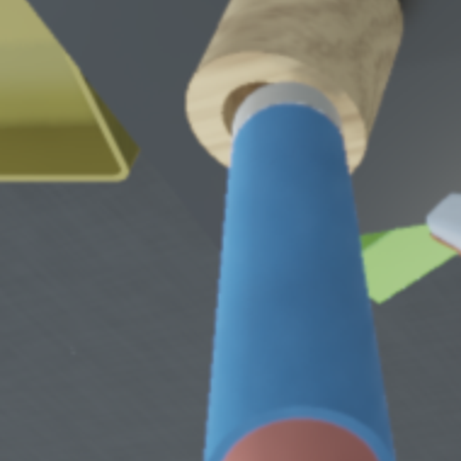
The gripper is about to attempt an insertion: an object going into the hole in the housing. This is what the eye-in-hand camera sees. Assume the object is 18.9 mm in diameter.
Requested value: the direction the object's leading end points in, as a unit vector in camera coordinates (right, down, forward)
[-0.02, -0.37, 0.93]
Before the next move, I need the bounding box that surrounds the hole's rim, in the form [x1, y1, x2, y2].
[221, 81, 328, 164]
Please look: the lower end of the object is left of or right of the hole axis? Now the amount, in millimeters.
3 mm right
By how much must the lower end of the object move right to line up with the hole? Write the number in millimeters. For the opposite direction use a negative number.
-3
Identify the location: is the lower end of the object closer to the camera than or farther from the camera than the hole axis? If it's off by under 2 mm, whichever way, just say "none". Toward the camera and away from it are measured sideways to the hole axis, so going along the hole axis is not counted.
Closer
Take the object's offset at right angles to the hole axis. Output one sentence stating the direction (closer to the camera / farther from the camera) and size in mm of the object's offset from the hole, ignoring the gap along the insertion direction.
The object is 5 mm closer to the camera.
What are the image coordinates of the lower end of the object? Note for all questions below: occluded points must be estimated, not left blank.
(287, 131)
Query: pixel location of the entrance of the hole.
(274, 124)
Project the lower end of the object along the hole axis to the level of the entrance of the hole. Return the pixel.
(295, 111)
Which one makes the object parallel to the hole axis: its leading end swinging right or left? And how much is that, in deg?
8 degrees right
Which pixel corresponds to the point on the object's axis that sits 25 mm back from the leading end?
(289, 189)
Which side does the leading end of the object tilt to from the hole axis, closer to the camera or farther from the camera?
Farther
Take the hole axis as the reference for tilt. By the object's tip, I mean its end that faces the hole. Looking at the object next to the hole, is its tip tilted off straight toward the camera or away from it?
Its tip is tilted off away from the camera.
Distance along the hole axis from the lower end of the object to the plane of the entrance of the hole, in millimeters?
5 mm
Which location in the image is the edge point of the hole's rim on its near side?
(289, 87)
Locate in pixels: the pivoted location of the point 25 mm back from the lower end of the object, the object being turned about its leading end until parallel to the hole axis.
(245, 239)
